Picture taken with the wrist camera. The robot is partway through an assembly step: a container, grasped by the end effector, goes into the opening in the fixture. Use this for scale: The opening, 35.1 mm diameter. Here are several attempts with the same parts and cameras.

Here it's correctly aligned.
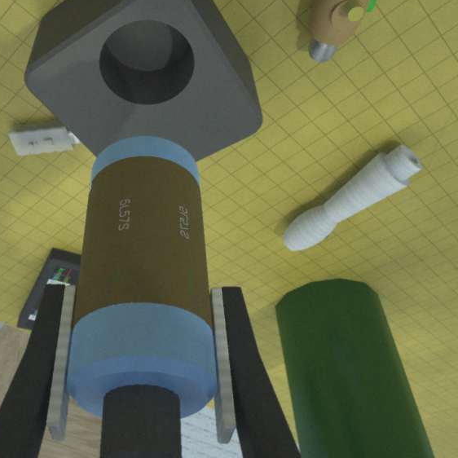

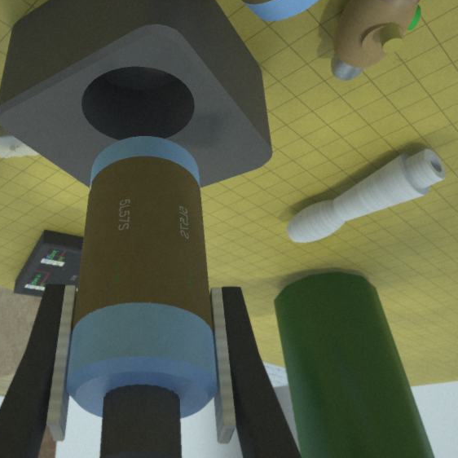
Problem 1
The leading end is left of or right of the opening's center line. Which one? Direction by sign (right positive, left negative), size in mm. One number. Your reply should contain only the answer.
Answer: 3
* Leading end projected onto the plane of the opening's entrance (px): (146, 112)

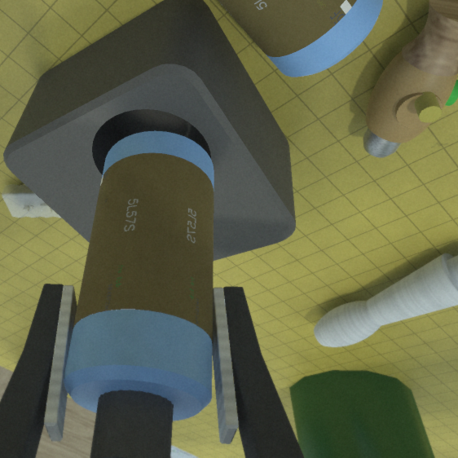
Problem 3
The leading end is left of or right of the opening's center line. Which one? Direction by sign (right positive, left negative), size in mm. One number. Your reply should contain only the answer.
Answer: 3
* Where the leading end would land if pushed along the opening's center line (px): (160, 158)

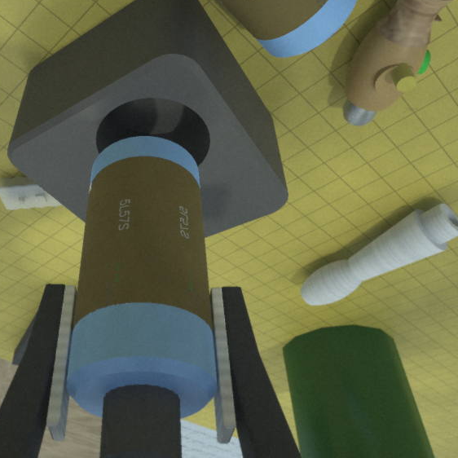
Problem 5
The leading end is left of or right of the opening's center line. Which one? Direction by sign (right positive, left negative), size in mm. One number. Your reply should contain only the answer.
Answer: -2
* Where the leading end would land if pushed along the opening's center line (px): (146, 143)

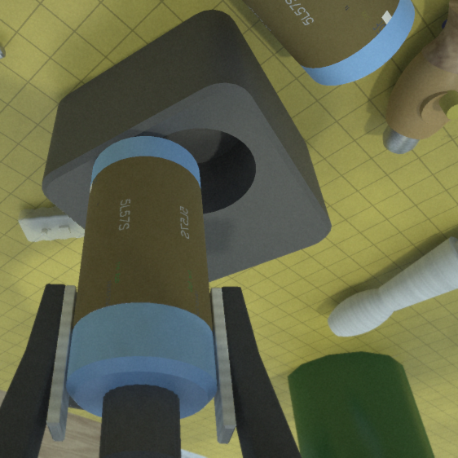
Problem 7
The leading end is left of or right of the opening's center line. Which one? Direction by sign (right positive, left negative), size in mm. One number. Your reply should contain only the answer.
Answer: -15
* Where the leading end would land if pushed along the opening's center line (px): (145, 171)

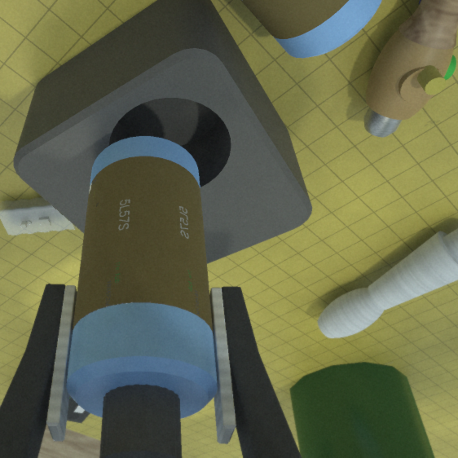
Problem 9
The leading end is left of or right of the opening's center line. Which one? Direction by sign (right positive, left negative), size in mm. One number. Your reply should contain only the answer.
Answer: -7
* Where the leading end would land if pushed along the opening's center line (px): (145, 165)

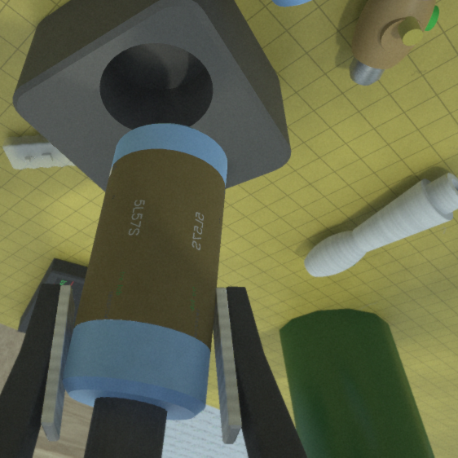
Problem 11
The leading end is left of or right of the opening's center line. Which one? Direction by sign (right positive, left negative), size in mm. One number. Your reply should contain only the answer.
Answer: 6
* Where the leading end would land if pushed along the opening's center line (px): (173, 94)

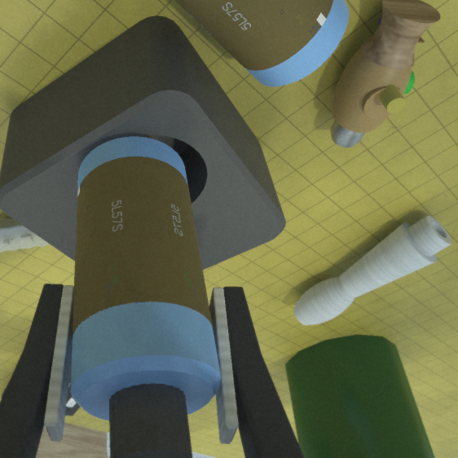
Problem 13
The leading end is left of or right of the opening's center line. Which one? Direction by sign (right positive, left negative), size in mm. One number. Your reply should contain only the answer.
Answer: -5
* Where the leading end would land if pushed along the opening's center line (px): (131, 172)
